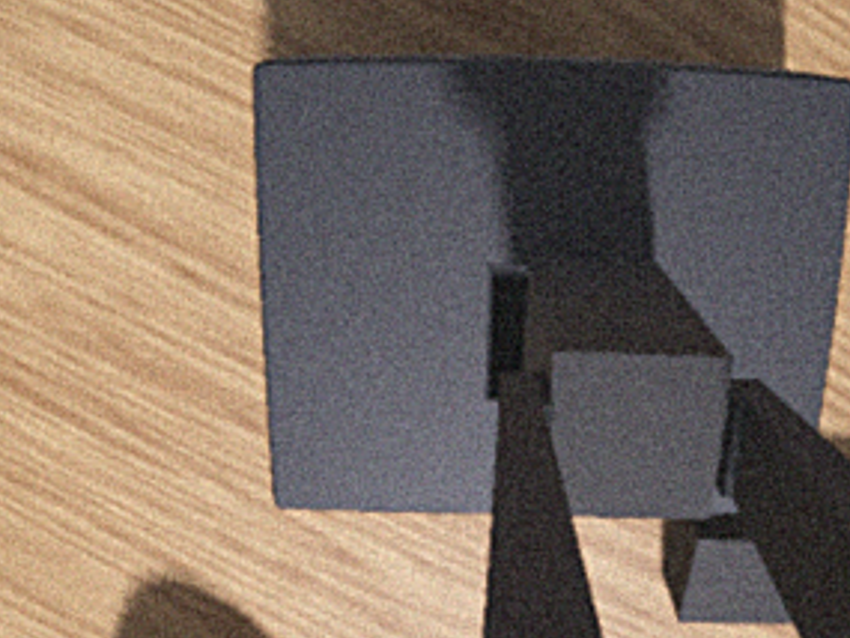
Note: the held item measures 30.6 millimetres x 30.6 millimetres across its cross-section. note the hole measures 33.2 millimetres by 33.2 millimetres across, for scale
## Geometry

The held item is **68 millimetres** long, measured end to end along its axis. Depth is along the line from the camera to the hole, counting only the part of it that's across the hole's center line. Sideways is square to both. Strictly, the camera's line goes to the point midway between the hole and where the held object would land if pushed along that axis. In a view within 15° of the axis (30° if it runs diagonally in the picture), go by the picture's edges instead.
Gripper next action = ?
Move the held item 7.8 mm to the left. Then guide it straight in.
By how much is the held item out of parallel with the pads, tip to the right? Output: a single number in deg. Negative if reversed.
1.4
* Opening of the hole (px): (559, 334)
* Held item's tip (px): (589, 322)
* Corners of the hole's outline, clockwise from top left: (492, 266), (631, 269), (621, 399), (488, 397)
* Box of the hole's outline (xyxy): [488, 266, 631, 399]
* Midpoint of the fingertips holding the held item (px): (626, 417)
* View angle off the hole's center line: 19.3 degrees
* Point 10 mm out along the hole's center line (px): (563, 348)
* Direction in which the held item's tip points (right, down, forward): [0.06, -0.32, 0.95]
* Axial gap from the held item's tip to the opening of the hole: 2.2 mm
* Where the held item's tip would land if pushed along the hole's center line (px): (588, 319)
